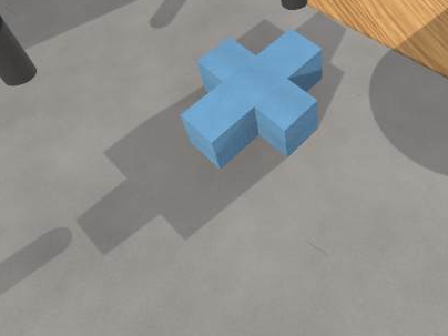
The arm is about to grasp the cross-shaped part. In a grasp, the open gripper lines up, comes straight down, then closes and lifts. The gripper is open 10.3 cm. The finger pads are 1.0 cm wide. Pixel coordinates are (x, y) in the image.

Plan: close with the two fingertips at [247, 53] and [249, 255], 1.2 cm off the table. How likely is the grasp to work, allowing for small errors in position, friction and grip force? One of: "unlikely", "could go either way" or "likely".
could go either way
